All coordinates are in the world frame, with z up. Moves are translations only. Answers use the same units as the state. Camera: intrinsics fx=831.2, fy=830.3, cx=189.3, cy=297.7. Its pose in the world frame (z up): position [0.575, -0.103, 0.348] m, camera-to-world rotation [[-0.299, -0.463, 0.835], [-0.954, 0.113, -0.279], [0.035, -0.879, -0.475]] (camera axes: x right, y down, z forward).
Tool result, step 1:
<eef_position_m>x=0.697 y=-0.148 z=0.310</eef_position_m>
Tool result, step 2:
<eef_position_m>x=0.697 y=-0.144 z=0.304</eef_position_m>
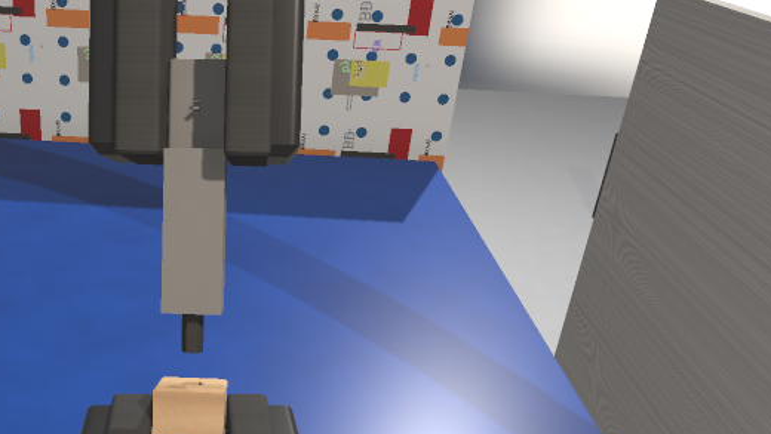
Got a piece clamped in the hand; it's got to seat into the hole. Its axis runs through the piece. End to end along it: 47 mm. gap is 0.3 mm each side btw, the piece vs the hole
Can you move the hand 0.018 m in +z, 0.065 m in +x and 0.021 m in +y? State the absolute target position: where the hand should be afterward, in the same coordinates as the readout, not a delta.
x=0.762 y=-0.123 z=0.322
